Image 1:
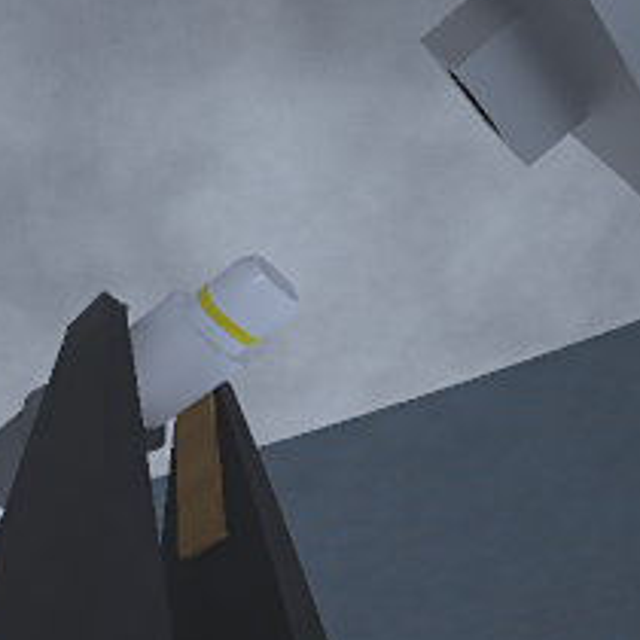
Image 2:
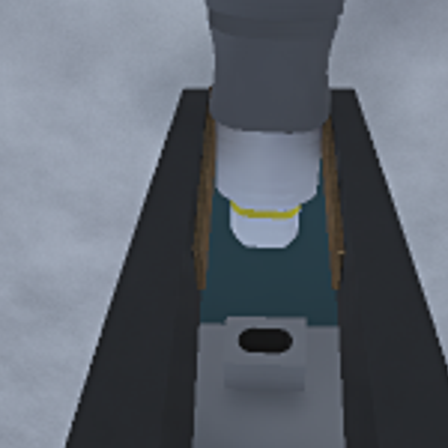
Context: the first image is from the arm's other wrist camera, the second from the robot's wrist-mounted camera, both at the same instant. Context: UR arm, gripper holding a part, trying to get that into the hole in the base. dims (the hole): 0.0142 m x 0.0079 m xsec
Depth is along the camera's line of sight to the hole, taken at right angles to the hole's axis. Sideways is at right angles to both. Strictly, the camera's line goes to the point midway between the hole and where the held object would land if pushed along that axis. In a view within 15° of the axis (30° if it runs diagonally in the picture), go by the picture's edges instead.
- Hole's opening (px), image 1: (474, 102)
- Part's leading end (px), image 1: (277, 278)
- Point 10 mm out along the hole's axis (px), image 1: (427, 142)
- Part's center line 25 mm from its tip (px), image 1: (169, 360)
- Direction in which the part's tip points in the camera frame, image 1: [0.70, -0.54, -0.48]
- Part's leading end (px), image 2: (264, 237)
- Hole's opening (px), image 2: (265, 340)
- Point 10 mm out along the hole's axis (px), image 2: (265, 318)
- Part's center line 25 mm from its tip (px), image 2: (268, 146)
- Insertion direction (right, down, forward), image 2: [0.00, 0.78, 0.63]
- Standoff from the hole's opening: 43.1 mm
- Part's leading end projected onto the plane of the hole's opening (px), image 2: (265, 346)
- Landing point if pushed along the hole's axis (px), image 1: (479, 106)
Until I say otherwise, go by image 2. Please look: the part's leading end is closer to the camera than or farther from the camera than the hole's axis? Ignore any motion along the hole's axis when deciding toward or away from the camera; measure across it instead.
Closer
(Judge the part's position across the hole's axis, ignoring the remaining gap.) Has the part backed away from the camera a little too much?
No
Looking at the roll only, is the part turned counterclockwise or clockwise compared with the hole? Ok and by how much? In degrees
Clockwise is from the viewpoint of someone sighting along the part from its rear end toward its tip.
1° clockwise
